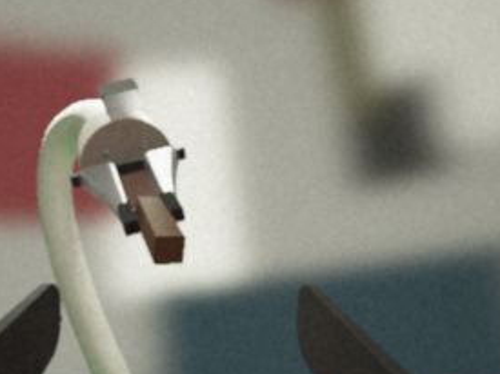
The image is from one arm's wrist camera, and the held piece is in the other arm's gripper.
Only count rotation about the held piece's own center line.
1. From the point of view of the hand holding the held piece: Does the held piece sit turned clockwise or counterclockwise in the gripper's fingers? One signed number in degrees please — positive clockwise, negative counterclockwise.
-17.1
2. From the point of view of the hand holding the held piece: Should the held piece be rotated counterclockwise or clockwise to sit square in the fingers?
clockwise
